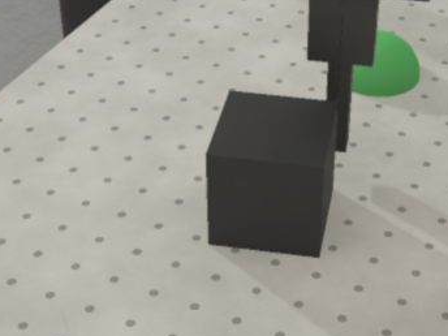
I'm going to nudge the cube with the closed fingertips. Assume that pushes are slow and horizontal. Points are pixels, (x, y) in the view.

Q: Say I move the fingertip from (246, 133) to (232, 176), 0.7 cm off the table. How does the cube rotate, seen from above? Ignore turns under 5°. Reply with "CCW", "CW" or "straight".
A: CCW
